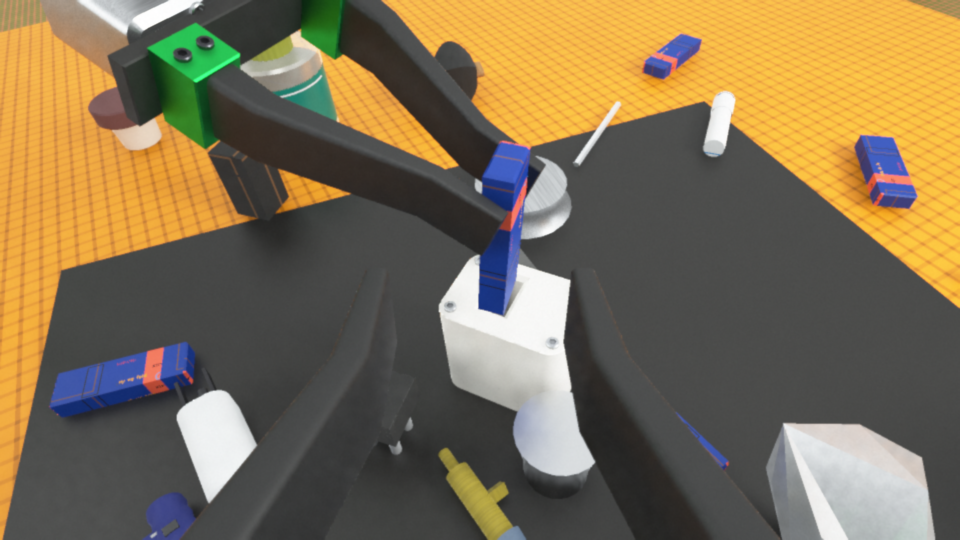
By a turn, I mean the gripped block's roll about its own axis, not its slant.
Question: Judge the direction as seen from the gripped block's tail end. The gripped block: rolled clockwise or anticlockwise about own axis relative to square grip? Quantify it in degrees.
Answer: 13 degrees anticlockwise
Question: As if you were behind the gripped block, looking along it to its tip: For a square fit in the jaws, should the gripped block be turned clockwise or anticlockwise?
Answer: clockwise
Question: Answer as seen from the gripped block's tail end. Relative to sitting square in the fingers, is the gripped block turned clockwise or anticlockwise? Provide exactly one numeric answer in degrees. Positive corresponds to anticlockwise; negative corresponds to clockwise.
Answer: 13
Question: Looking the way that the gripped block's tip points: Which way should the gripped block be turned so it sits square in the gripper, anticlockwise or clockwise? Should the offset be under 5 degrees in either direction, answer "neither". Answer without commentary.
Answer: clockwise
